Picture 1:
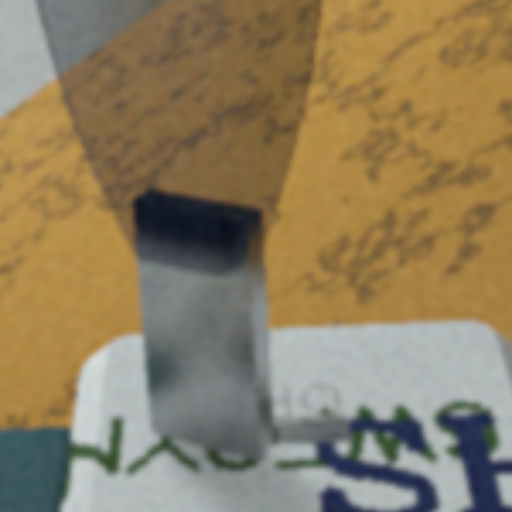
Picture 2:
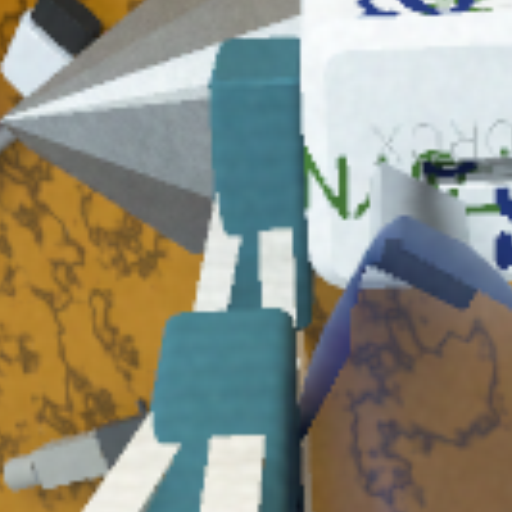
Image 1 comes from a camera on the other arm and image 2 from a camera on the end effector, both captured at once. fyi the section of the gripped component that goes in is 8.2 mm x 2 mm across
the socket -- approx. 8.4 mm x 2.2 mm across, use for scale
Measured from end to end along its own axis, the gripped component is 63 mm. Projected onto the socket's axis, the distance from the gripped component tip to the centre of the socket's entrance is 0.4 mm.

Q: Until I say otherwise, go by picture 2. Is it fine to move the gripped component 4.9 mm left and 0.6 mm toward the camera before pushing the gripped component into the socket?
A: Not yet. That move goes the wrong way. Swing the gripped component's back end 4 degrees away from the camera, pivoting on its tip. Roll it 29 degrees counterclockwise, as seen from its back end. Move the gripped component 4.9 mm right and 0.6 mm toward the camera. Then guide it straight in.
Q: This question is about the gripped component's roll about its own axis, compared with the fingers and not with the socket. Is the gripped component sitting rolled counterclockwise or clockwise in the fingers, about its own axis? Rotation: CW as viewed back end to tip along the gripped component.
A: Clockwise
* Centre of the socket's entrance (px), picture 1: (285, 430)
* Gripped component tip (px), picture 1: (212, 439)
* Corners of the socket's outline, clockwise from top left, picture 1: (221, 422), (347, 417), (350, 438), (221, 443)
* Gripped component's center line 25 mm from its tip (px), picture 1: (187, 79)
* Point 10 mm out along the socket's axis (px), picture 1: (281, 299)
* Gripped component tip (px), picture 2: (417, 190)
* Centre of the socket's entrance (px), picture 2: (472, 173)
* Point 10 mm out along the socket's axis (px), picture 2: (482, 229)
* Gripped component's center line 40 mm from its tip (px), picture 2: (435, 447)
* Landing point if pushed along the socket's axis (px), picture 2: (417, 187)
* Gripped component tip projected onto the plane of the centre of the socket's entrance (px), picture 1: (212, 444)
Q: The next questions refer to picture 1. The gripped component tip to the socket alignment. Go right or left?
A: Right
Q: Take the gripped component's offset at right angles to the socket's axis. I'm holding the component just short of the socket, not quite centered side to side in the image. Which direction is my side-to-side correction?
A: Rightward.
